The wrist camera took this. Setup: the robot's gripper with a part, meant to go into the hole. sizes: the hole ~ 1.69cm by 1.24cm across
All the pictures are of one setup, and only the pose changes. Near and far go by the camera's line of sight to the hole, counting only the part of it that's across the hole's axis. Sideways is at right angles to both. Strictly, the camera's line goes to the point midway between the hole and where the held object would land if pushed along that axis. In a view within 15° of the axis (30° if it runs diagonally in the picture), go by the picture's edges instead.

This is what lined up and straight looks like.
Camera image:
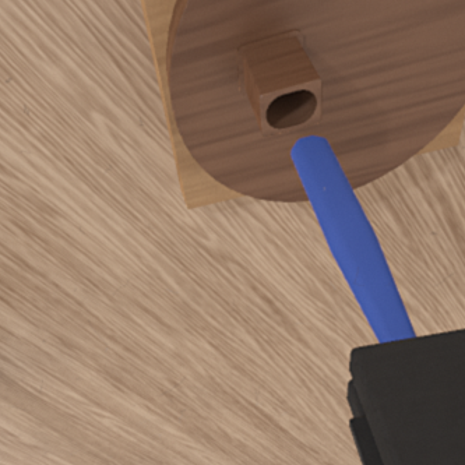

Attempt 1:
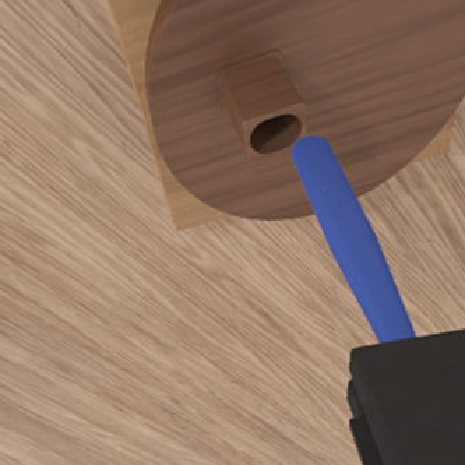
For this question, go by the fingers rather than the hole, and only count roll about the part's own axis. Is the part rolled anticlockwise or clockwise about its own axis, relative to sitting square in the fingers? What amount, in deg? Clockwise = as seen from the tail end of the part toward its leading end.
0°
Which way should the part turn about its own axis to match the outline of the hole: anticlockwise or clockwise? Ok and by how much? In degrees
Anticlockwise, 2°
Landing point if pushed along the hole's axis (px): x=297, y=126

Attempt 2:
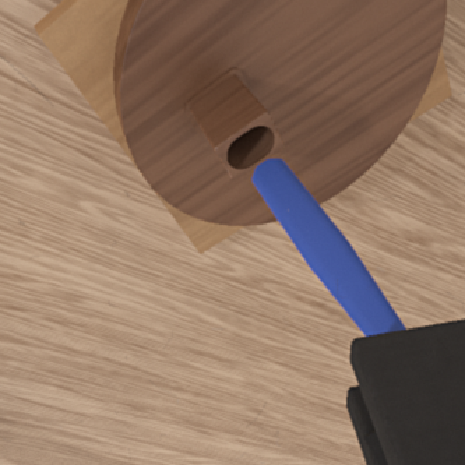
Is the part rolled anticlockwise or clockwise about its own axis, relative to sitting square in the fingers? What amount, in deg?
Anticlockwise, 19°
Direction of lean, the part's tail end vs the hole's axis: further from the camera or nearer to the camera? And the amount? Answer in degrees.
0°
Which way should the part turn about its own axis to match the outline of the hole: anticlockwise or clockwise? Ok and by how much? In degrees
0°
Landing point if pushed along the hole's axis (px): x=253, y=151

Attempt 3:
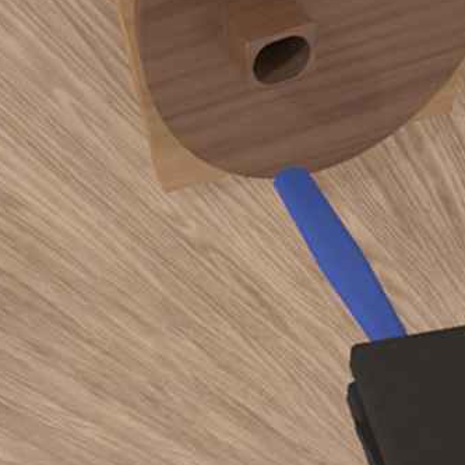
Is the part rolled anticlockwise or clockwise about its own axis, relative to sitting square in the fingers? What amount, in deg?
Clockwise, 2°
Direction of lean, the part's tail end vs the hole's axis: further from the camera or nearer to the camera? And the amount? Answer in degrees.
Nearer, 5°
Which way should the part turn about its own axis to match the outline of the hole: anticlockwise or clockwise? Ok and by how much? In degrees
Anticlockwise, 2°
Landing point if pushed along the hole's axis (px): x=278, y=157

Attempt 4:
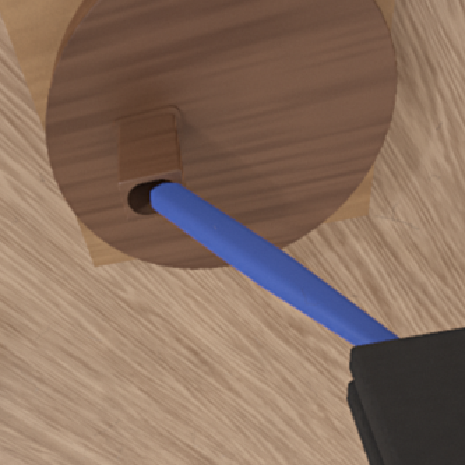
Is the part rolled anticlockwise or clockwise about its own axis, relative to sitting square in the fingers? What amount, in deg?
Clockwise, 5°
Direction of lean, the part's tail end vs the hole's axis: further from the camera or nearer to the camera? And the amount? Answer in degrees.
Nearer, 3°
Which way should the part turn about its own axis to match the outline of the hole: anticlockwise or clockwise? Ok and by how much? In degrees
Anticlockwise, 4°
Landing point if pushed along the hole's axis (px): x=159, y=187

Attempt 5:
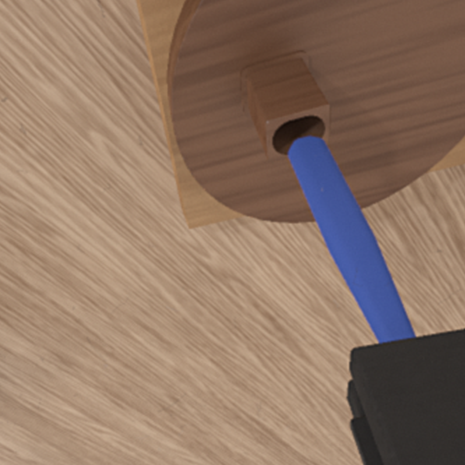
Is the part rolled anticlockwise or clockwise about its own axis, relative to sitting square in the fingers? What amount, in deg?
0°
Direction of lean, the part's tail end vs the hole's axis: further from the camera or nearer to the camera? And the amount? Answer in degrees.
0°
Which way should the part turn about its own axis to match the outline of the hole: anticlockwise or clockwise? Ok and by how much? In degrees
0°
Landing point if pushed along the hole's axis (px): x=296, y=129

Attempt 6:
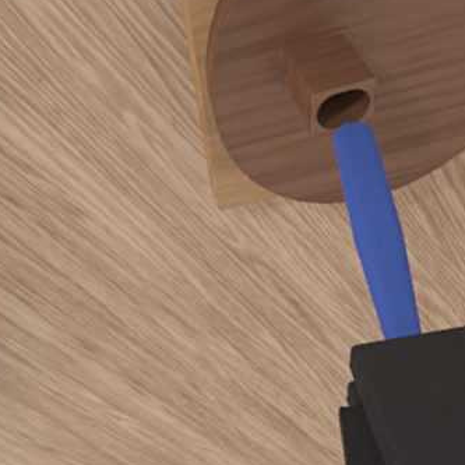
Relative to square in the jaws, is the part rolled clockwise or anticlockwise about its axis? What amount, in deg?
Clockwise, 5°
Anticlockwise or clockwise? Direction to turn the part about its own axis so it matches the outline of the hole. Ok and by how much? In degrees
Anticlockwise, 5°
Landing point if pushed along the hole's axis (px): x=334, y=100

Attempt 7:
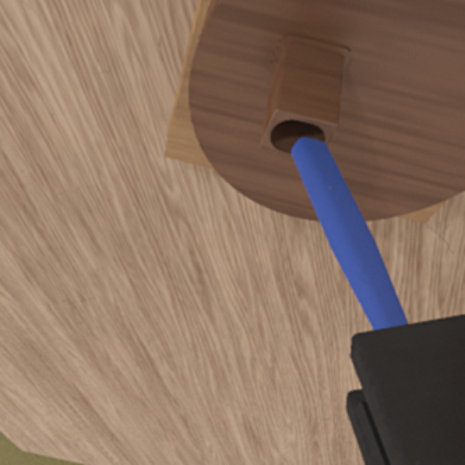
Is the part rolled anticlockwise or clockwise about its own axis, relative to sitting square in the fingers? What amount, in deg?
Clockwise, 25°
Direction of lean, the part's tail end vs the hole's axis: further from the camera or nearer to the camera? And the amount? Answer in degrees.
Nearer, 9°
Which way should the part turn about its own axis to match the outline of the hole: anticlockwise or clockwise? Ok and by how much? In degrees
Anticlockwise, 2°
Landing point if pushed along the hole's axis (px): x=306, y=139
